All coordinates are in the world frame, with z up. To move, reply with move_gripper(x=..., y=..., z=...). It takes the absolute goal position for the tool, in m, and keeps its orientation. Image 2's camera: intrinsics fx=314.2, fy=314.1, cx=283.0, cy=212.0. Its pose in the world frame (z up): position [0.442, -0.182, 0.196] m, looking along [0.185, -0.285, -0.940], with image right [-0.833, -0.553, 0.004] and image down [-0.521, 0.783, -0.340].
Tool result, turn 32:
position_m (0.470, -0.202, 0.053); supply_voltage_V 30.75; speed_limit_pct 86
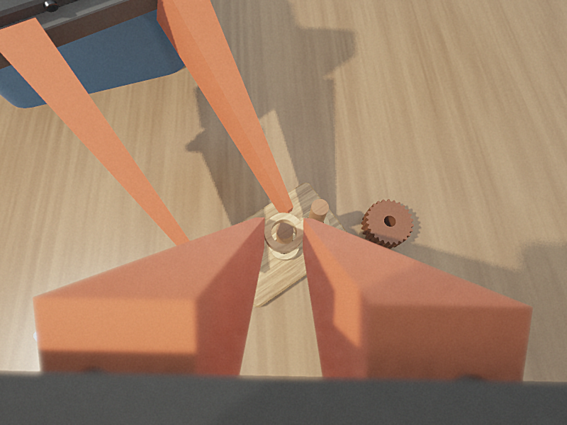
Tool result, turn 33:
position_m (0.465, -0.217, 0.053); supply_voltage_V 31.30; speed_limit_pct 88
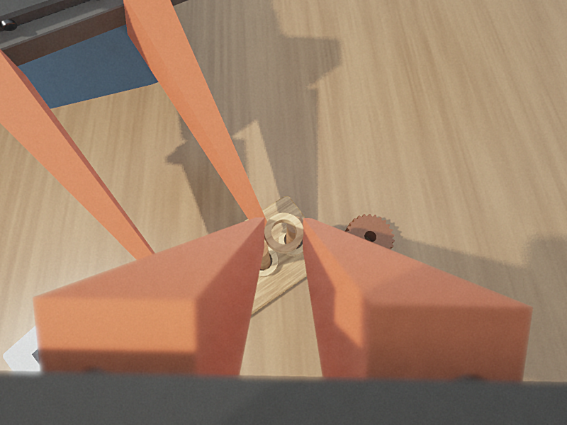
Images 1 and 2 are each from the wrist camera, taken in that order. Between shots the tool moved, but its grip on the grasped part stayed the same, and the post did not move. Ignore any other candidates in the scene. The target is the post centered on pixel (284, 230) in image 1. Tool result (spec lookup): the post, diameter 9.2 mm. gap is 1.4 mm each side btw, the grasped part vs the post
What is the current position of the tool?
(0.465, -0.217, 0.053)
